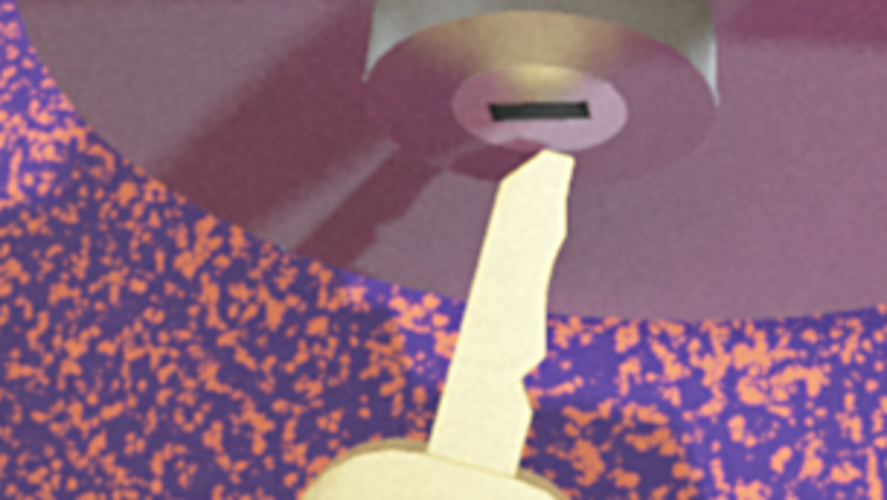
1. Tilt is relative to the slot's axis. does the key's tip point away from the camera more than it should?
no
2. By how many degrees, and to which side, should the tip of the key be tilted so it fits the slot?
12.3° to the left
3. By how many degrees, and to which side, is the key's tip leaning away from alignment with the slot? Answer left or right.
12.3 degrees, right
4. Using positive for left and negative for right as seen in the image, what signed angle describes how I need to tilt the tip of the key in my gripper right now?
12.3°
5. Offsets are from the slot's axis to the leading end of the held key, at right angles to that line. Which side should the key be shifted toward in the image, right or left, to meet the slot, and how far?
Left, 1.6 mm
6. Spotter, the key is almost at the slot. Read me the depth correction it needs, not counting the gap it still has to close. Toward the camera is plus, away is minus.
+1.7 mm
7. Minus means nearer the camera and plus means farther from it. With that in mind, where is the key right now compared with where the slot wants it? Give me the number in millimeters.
+1.7 mm
